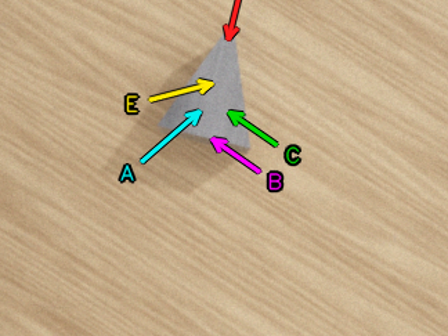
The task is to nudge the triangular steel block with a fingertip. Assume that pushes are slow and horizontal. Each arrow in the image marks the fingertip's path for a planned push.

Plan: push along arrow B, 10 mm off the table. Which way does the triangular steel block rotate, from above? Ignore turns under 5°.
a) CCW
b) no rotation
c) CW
b
